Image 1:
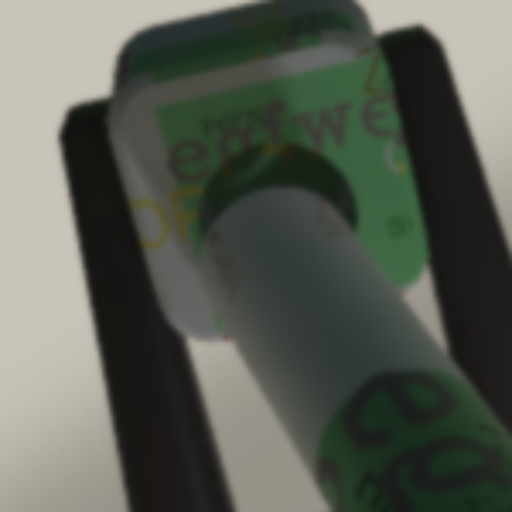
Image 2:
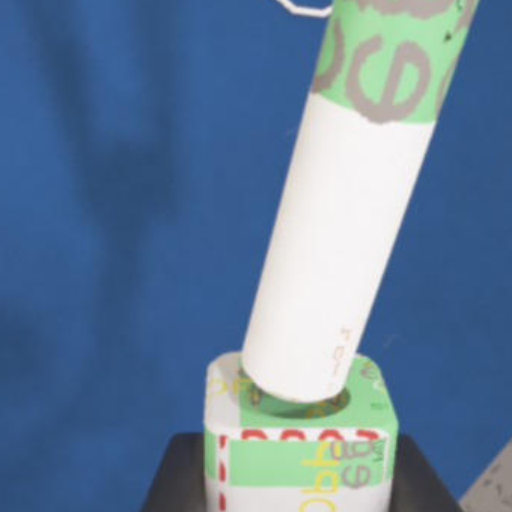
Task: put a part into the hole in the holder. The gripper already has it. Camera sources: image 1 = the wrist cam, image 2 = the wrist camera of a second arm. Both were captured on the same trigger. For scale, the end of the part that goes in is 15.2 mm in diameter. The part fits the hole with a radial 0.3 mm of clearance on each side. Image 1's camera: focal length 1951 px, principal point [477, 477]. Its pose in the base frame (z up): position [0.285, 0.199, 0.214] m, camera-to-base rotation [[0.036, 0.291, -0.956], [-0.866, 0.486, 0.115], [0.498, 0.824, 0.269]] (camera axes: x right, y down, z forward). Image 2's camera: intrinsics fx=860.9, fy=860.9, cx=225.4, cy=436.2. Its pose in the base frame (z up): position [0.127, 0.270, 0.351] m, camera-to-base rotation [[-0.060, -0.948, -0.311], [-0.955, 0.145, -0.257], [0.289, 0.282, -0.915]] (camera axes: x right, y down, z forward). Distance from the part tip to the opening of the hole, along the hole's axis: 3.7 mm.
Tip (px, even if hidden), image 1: [271, 253]
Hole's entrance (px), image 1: [278, 219]
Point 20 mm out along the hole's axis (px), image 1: [288, 293]
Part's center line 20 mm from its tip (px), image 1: [332, 344]
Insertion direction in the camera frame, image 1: [-0.14, -0.45, 0.88]
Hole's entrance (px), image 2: [297, 394]
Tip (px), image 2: [290, 377]
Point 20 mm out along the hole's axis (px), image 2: [303, 264]
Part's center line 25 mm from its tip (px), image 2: [338, 216]
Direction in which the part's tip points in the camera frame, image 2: [-0.21, 0.78, 0.59]
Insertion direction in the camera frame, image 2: [0.00, 0.87, 0.49]
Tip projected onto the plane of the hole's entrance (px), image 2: [289, 400]
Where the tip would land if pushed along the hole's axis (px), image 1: [269, 240]
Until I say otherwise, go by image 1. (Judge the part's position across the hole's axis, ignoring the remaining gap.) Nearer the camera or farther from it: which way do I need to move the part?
Nearer the camera.
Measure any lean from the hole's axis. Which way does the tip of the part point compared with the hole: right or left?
Left
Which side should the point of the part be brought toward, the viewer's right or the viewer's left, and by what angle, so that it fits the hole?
The viewer's right, 13°
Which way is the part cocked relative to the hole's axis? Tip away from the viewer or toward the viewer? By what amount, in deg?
6 degrees toward
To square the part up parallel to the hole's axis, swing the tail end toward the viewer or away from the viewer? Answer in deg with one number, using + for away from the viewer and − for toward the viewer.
-6
